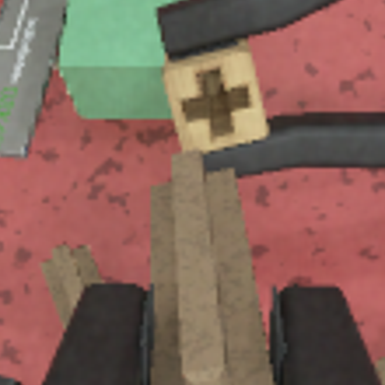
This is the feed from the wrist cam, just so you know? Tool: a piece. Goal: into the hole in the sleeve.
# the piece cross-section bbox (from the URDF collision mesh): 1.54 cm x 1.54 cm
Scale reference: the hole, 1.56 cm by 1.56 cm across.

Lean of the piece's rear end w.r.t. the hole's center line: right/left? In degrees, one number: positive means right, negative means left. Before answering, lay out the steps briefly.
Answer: Tip at [194, 187]
50 mm back along its center line: [210, 347]
If it were straight, that would be at [198, 334]
The difference has a component of 11.0 px right
At about 7.39 px/mm, that's 11.0 / 7.39 = 1.5 mm
Its rear end leans asin(1.5 / 50) = 2° that way, so its tip points left
Answer: +2

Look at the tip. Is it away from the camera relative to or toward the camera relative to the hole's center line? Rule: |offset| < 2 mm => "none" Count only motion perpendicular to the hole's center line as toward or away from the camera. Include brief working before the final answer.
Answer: Tip at [194, 187], hole at [216, 105]
Gap along the axis ≈ 47.3 mm
Pushed straight in, it lands at [192, 105]
Its miss has a component of 1.4 px toward the camera
Scale that way ≈ 4.3 px/mm
Offset = 1.4 / 4.3 = 0.3 mm
Answer: none

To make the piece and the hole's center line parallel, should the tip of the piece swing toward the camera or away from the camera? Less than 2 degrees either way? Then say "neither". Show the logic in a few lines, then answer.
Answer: If it were straight, the piece would be seen about 23° from end-on
It's seen about 26° from end-on
Its rear end leans 26 - 23 = 3° away from the camera, so its tip points toward the camera
Answer: Away

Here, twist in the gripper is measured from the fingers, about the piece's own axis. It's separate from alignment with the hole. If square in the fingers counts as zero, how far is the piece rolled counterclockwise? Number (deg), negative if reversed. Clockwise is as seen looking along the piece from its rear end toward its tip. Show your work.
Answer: Across its tip, its midline runs from [159, 195] to [230, 179]
Square in the fingers, that would run from [157, 188] to [231, 186]
So it's rolled about 12° counterclockwise
Answer: +12

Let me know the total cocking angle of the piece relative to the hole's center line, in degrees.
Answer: 3 degrees
